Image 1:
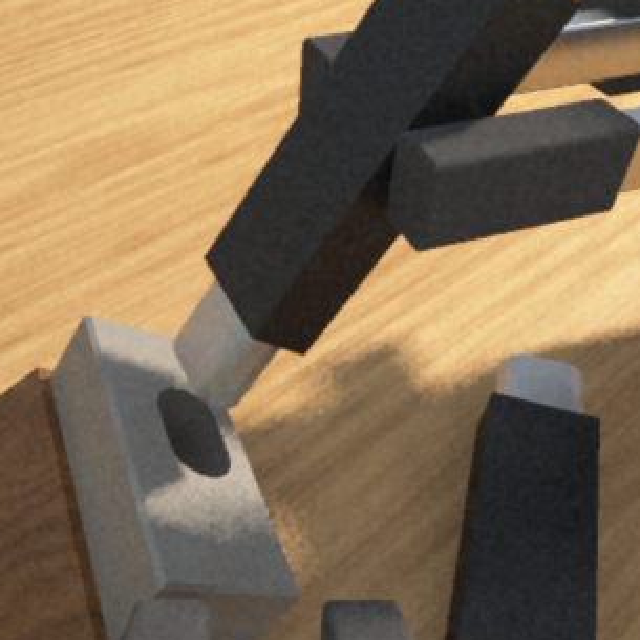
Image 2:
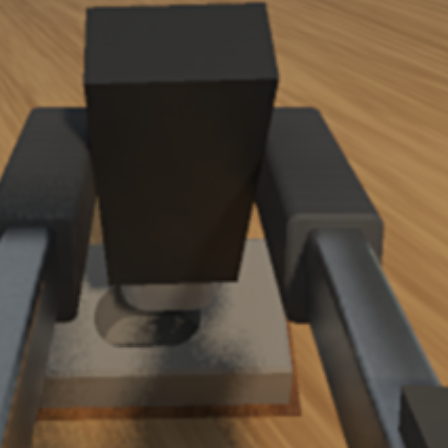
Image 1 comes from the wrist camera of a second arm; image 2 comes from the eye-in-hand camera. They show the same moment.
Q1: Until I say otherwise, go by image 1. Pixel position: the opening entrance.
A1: (193,431)

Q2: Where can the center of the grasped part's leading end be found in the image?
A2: (203,374)

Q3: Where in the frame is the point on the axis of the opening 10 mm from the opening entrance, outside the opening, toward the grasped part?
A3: (220,395)

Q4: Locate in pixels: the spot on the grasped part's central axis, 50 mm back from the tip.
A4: (370,142)

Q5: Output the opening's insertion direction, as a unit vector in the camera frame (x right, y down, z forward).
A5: [-0.51, 0.64, 0.57]

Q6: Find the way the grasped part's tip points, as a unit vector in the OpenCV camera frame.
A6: [-0.55, 0.69, 0.48]

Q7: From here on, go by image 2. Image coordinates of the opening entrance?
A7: (147,314)

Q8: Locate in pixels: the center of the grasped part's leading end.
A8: (170,284)

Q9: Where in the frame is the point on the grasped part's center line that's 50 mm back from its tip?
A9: (174,162)

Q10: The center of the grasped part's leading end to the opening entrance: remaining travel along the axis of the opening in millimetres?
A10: 10 mm

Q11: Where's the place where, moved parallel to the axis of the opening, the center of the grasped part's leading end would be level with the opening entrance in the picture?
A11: (173,305)

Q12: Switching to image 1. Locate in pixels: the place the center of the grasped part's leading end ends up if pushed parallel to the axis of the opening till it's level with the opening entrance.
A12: (178,408)

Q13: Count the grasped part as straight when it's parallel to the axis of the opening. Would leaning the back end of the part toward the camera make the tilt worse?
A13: No

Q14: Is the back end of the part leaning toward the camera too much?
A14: No

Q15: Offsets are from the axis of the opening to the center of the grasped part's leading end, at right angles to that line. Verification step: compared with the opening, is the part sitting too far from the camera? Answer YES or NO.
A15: YES

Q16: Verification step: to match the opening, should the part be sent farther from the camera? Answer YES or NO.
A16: NO

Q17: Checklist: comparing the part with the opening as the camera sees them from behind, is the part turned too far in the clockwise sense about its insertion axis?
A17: No

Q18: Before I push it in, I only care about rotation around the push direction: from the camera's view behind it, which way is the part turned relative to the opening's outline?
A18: Counterclockwise

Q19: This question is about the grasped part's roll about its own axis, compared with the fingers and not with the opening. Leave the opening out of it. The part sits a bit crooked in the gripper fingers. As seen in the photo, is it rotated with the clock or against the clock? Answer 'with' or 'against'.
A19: against

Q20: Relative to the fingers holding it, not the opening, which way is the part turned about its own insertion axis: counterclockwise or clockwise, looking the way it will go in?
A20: Counterclockwise

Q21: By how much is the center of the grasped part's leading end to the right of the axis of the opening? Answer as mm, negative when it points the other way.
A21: -5

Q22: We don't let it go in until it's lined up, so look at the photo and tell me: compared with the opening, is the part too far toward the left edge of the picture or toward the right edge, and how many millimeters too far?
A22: Toward the left edge, 5 mm
